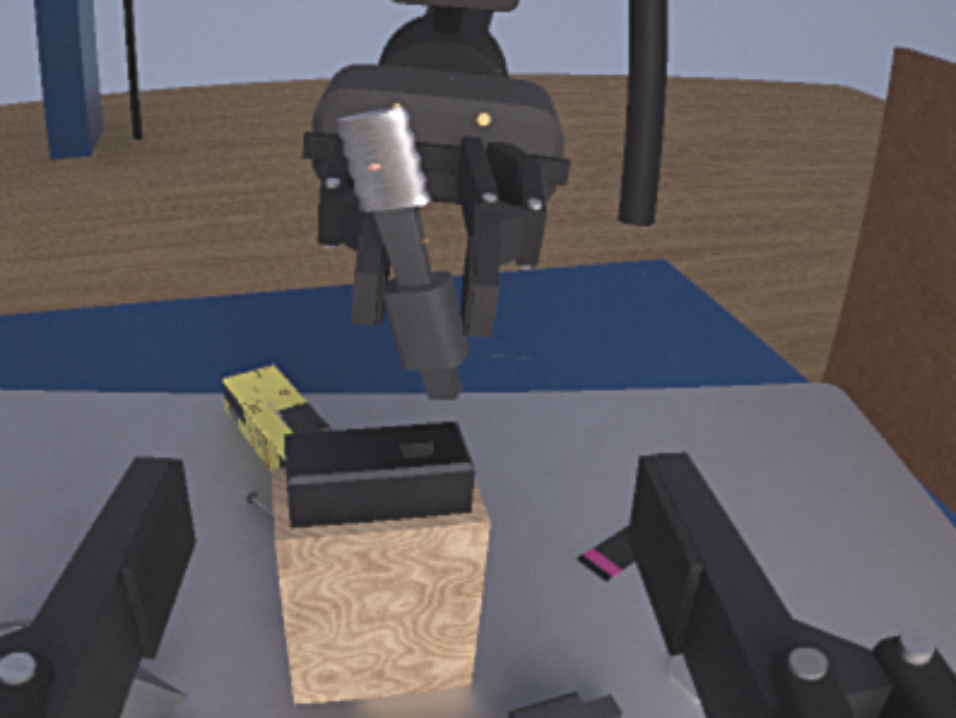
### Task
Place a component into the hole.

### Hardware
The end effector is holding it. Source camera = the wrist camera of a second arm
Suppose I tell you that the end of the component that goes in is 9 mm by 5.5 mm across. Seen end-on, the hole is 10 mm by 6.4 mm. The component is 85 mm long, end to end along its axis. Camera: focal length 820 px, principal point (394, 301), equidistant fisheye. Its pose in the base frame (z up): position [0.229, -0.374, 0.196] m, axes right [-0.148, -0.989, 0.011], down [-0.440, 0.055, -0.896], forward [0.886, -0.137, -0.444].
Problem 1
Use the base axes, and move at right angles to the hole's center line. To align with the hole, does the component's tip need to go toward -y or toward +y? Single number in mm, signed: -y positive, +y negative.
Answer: -9.2
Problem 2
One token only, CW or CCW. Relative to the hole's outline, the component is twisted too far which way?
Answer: CW
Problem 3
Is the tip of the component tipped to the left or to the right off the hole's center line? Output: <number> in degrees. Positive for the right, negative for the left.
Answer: 15
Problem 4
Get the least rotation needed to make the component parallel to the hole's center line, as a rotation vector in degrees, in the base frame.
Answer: [14, -6, 0]
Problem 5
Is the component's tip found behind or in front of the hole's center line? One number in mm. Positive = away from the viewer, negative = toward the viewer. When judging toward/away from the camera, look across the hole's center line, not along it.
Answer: 10.6
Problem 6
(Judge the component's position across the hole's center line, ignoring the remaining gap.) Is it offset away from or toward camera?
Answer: Away
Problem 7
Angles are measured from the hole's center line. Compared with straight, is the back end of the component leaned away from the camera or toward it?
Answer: Away from the camera
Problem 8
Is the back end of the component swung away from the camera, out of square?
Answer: Yes
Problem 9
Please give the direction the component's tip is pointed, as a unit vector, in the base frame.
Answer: [-0.11, -0.25, -0.96]
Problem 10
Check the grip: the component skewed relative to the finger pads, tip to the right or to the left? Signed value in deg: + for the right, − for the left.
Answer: 19
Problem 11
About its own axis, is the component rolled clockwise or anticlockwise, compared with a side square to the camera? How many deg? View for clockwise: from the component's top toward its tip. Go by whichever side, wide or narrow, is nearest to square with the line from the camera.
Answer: Unclear from this view: probably between 33 degrees clockwise and 2 degrees clockwise. A closer look or another angle would help.
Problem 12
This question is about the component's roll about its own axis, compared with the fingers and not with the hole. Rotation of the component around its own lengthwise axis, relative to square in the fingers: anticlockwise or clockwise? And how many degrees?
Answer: Hard to tell from this view: somewhere between 37 degrees clockwise and 6 degrees clockwise. I'd look again from closer, or from another side.
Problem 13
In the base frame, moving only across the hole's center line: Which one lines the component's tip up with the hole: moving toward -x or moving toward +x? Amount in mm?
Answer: -x, 8.9 mm
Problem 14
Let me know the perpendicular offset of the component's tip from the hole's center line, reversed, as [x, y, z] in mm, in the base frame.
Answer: [-8.9, 9.2, 0.0]
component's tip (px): (445, 395)
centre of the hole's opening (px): (418, 450)
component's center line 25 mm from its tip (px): (425, 319)
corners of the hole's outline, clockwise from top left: (399, 445), (433, 442), (437, 455), (403, 458)
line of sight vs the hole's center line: 53 degrees
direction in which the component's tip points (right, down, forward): [0.25, 0.90, 0.36]
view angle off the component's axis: 61 degrees
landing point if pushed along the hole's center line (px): (443, 430)
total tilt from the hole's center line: 16 degrees
